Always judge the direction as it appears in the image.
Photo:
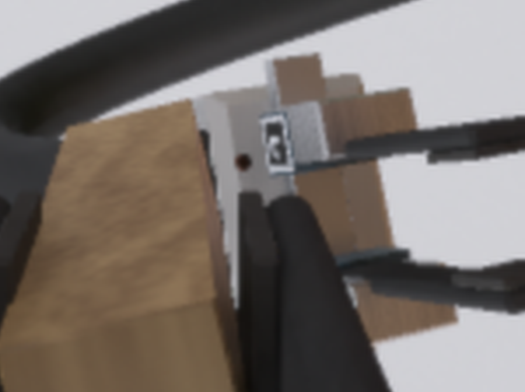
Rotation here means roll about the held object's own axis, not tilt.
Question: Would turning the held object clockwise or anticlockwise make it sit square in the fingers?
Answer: Clockwise
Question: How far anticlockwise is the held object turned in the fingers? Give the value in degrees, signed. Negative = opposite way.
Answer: 13.6
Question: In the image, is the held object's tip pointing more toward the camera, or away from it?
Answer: Away
